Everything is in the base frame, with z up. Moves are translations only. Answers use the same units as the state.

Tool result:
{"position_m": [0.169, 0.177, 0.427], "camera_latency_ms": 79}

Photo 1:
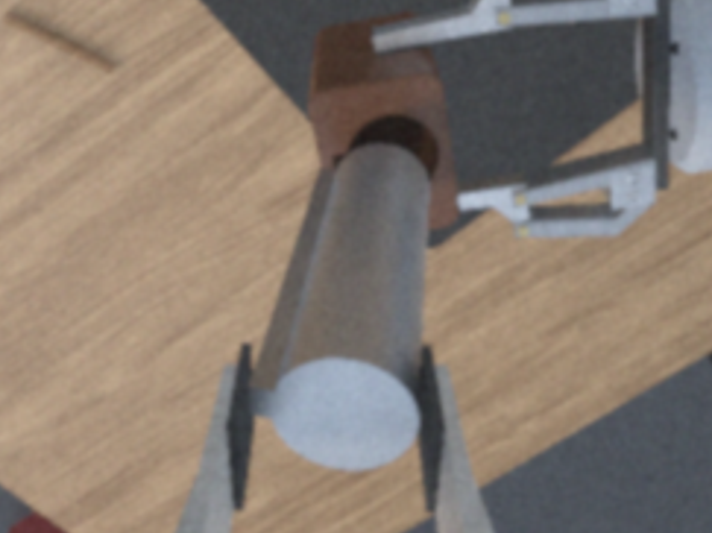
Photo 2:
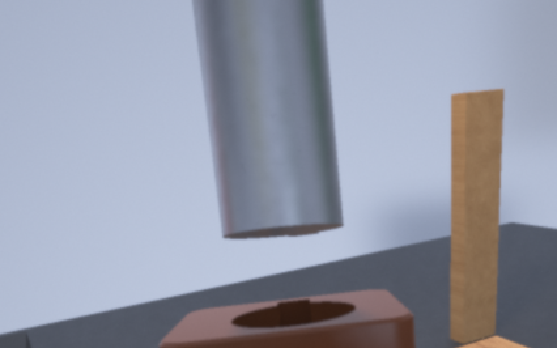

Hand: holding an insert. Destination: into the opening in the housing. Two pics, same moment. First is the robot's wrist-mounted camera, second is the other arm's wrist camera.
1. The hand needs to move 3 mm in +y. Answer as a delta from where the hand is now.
[0.000, 0.003, 0.000]
